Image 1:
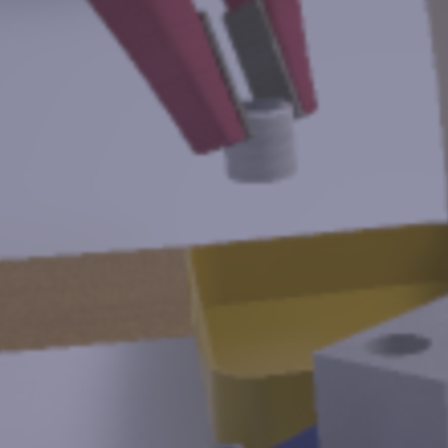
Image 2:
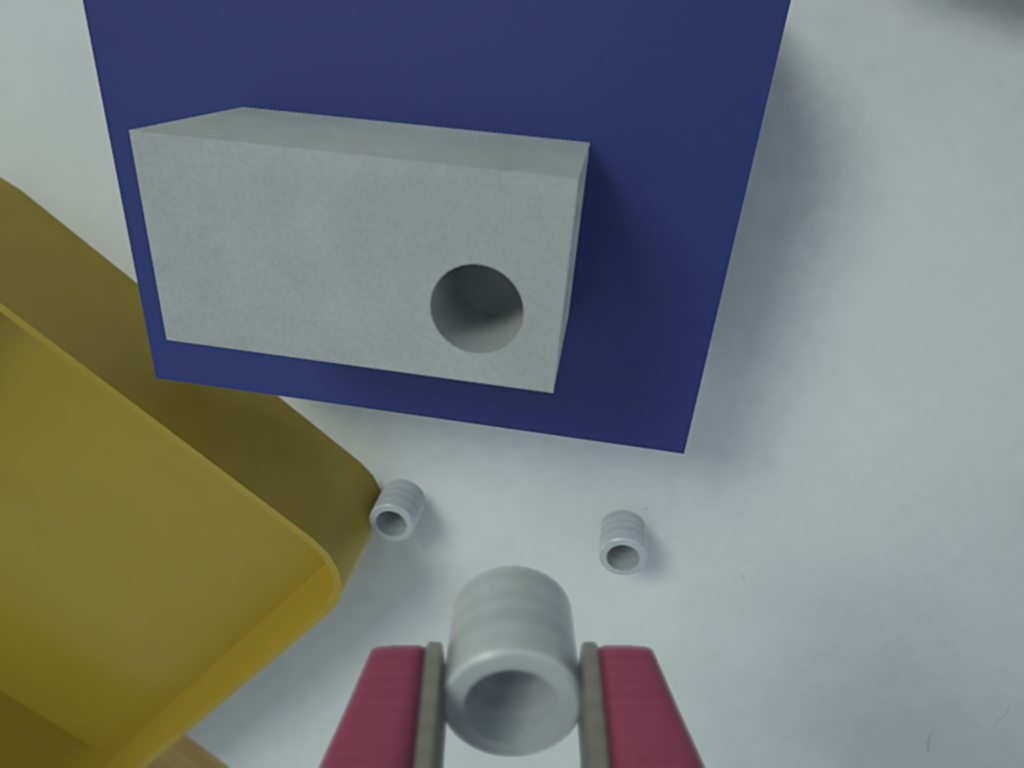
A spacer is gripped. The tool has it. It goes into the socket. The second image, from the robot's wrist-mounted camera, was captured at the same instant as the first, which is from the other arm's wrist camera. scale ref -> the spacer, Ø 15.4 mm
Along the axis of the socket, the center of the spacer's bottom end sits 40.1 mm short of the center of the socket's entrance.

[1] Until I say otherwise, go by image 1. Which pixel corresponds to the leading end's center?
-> [262, 172]

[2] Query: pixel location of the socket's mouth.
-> [397, 344]

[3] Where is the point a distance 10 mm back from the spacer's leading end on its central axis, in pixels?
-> [258, 127]

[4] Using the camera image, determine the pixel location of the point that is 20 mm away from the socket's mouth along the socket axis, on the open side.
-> [393, 259]

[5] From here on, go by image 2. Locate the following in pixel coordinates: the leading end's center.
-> [511, 615]

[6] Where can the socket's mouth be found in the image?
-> [476, 310]

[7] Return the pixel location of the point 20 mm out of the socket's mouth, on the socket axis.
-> [448, 362]

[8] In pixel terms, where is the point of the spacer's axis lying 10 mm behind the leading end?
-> [511, 675]

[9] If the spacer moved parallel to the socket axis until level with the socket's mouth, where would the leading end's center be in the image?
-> [544, 447]

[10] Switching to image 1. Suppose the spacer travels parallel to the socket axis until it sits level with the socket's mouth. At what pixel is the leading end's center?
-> [277, 344]

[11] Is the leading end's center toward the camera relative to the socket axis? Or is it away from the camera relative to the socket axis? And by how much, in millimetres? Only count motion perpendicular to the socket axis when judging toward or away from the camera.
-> 6 mm away

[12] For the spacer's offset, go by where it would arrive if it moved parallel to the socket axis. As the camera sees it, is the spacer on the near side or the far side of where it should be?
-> the far side

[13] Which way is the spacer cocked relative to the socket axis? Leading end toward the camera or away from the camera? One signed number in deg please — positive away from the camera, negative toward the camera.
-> 11

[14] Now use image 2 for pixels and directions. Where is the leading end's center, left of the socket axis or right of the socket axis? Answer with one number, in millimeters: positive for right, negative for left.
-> 18
